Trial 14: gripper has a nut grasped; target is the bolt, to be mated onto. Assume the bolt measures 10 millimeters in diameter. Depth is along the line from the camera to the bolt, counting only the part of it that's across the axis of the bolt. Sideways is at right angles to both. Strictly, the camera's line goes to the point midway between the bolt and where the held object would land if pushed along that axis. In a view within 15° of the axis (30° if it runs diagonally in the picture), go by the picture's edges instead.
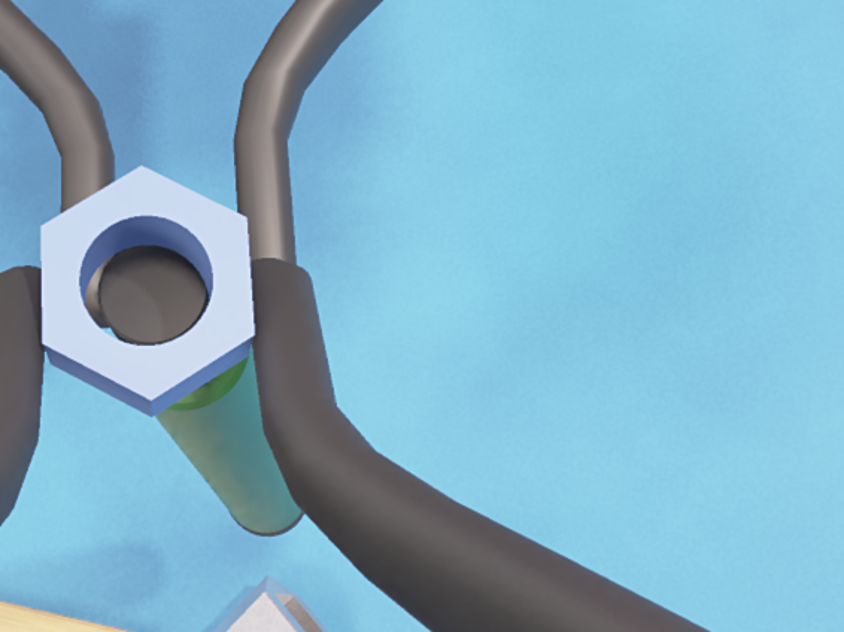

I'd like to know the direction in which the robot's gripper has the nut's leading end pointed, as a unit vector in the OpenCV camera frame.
[0.00, 0.33, 0.94]
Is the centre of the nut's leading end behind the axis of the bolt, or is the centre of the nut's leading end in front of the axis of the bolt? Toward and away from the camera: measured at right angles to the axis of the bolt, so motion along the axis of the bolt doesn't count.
In front
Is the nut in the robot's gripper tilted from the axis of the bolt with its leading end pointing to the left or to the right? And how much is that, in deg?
Left, 6°
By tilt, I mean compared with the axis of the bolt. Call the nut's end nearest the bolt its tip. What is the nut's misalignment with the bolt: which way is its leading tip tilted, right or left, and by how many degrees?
Left, 6 degrees
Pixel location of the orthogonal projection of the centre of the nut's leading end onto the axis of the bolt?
(146, 278)
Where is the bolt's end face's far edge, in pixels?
(126, 244)
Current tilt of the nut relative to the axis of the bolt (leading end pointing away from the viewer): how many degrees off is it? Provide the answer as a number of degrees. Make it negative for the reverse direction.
6
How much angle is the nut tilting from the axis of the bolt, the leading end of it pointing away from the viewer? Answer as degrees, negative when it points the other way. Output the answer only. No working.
6
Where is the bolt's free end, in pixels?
(153, 290)
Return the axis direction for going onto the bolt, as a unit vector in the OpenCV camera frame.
[0.16, 0.37, 0.92]
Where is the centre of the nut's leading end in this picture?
(147, 305)
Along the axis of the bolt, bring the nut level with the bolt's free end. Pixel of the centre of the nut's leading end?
(153, 316)
